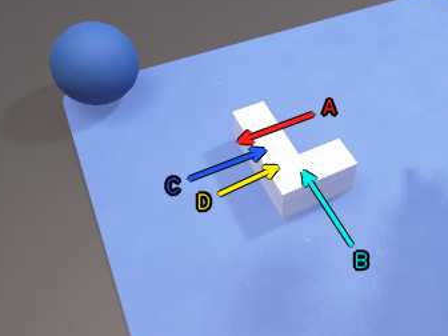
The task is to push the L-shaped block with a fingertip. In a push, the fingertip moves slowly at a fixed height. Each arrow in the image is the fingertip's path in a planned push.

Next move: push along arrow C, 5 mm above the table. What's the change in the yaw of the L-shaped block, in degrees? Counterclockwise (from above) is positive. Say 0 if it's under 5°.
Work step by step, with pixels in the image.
The push goes from (189, 178) to (263, 150).
In the image, it goes mostly right.
The center of mass is at (287, 161). Projected to the push's height, it's at (287, 169).
The push's line passes above the center of mass.
Pushing right, above the center of mass, turns it clockwise.
Answer: -37
